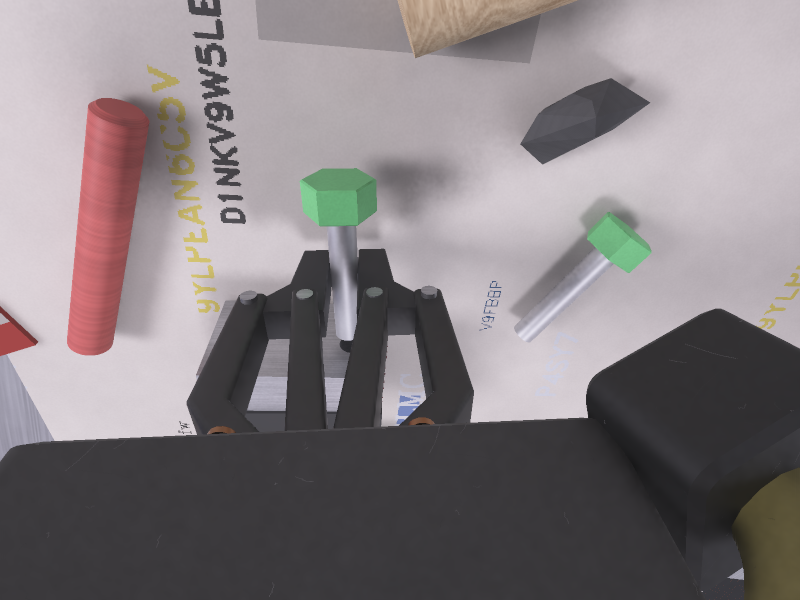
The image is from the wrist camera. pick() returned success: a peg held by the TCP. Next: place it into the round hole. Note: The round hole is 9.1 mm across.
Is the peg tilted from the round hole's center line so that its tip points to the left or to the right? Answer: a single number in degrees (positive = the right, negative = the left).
4.5
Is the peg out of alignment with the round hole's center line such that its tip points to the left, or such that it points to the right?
Right
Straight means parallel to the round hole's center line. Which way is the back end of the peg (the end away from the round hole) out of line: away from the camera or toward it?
Away from the camera
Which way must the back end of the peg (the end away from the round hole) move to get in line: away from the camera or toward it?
Toward it
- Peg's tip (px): (348, 332)
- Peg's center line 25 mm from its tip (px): (344, 271)
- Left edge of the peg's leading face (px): (336, 333)
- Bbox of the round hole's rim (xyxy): [339, 335, 365, 352]
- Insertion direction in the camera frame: [-0.09, 0.80, 0.59]
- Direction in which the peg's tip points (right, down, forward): [-0.01, 0.83, 0.56]
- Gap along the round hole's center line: 5 mm
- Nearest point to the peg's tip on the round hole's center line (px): (352, 332)
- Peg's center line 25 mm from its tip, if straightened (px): (350, 273)
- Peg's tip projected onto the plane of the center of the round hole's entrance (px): (348, 344)
